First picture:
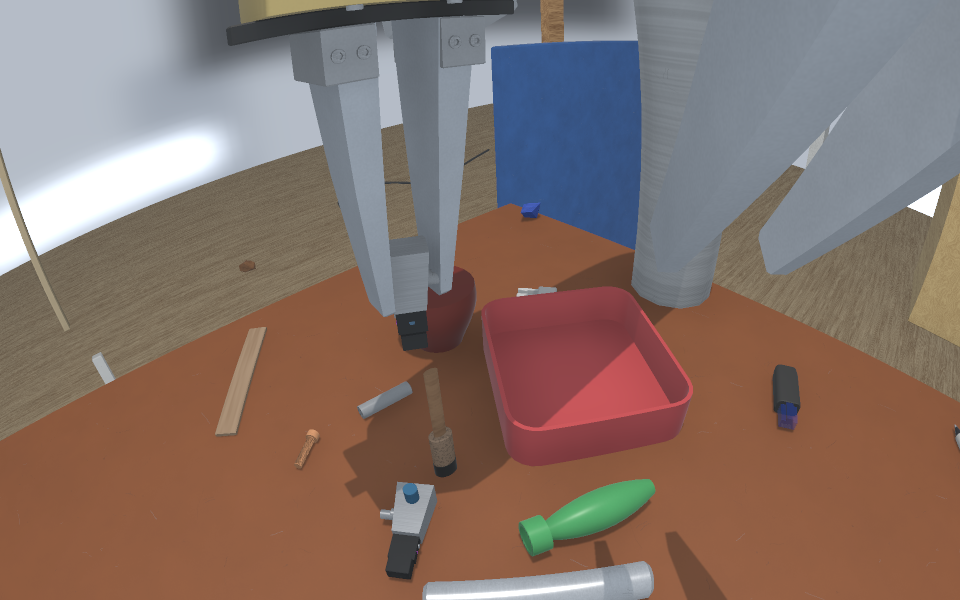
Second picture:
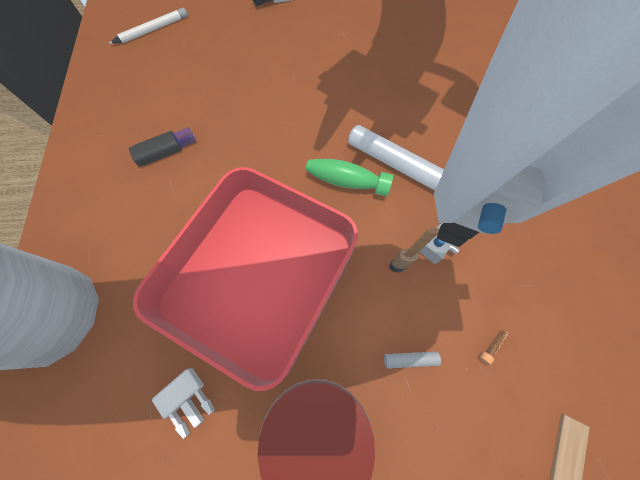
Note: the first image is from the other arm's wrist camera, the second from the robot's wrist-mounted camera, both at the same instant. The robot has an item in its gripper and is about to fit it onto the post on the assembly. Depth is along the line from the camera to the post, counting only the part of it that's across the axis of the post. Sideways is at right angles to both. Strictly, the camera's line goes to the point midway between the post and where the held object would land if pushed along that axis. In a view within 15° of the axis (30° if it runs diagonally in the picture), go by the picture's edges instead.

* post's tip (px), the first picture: (430, 371)
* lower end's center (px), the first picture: (414, 344)
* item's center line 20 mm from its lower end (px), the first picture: (410, 307)
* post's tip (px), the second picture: (434, 230)
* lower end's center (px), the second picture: (449, 236)
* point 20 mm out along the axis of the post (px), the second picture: (450, 214)
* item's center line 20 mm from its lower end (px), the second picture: (469, 218)
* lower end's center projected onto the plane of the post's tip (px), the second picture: (439, 244)
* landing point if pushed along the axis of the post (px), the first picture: (418, 364)
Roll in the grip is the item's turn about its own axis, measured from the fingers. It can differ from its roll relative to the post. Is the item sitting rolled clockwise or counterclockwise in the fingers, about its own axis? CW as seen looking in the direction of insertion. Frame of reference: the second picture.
clockwise
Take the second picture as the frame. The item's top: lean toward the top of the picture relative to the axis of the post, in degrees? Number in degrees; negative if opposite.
2
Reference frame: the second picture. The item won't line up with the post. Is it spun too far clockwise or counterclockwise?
It's spun 24° too far clockwise.
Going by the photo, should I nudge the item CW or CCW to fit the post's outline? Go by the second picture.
Nudge it 24° CCW.
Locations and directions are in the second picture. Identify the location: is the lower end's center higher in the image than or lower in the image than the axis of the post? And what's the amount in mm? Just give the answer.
7 mm lower
